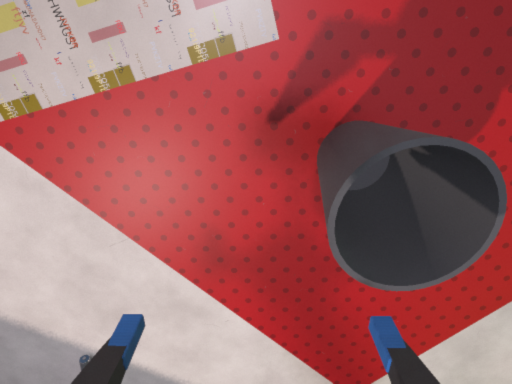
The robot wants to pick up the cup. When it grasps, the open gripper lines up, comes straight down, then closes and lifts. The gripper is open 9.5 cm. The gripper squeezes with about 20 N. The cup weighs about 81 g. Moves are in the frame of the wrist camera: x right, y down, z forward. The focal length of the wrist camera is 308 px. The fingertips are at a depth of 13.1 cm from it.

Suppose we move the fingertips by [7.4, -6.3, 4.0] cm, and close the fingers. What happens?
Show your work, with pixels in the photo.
Open fingertips: [303, 176] and [475, 177]
Their height above the table: 7.6 cm
Way in: clear.
The fingers overlap it by 2.8 cm from their tips.
Width at the pads: 8.0 cm
Once gripped, the pads press on it about 20° from head-on.
Weight: about 81 g
Center of mass: [375, 181], 1.3 cm horizontally from the middle of where it's gripped
The pads can hold that.
Answer: It's held firmly, and lifts cleanly.

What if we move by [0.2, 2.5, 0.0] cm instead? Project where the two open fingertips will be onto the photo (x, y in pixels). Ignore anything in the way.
[150, 379] and [374, 381]

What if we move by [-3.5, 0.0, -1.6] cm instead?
[35, 337] and [289, 339]
